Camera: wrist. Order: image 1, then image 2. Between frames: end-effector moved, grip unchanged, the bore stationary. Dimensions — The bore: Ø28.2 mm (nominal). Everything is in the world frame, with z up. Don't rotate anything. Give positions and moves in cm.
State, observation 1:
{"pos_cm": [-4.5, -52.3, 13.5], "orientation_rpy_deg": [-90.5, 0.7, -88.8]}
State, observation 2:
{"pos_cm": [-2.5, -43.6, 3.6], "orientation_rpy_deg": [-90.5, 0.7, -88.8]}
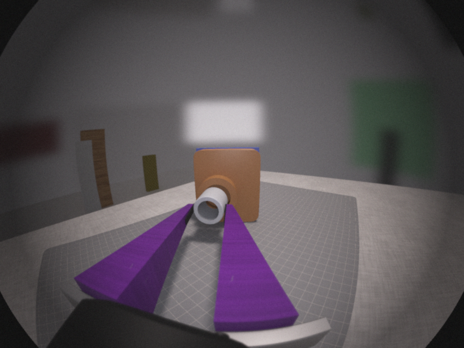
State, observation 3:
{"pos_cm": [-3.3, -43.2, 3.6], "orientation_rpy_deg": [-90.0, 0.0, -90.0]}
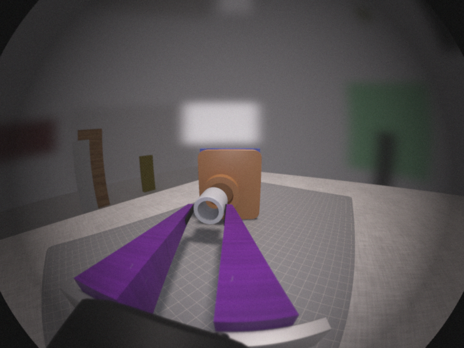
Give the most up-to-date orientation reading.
[-90.0, 0.0, -90.0]

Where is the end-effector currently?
[-3.3, -43.2, 3.6]

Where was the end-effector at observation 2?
[-2.5, -43.6, 3.6]
